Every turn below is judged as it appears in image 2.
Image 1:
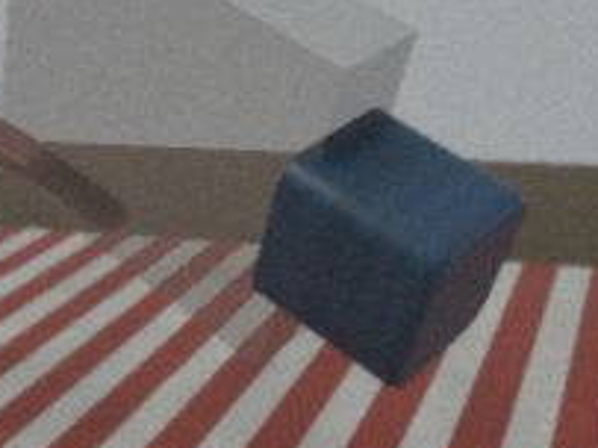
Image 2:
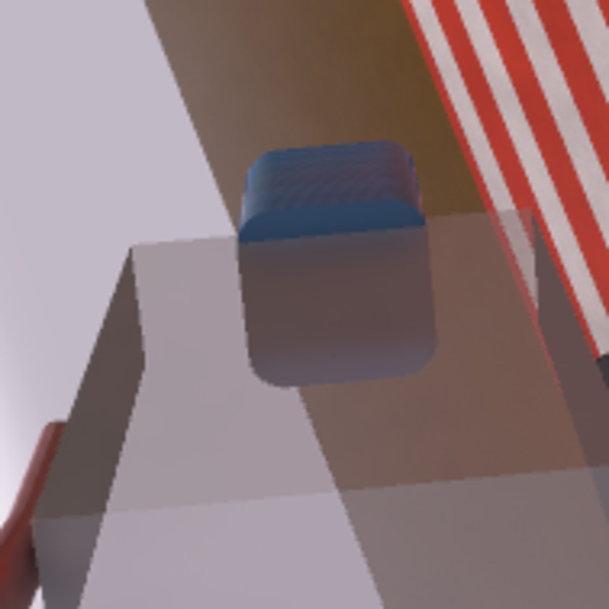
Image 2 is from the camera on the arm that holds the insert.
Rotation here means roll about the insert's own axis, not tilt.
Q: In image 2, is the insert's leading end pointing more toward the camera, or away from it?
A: Away
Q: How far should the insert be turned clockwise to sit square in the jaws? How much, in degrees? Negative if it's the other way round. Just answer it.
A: +3.9
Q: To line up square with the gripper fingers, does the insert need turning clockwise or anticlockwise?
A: Clockwise
